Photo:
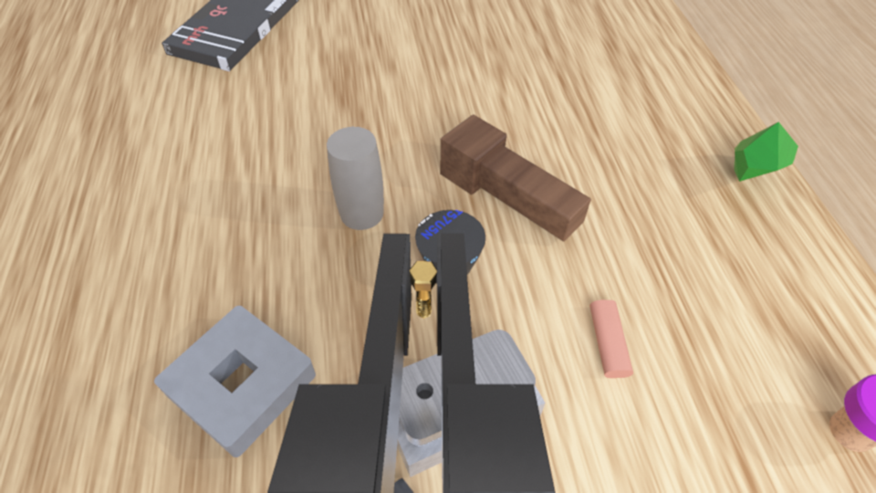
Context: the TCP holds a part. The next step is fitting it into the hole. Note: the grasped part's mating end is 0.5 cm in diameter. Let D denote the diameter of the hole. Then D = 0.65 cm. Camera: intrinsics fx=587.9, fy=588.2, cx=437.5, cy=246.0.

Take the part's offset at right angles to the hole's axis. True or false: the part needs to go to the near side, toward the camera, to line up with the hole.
True
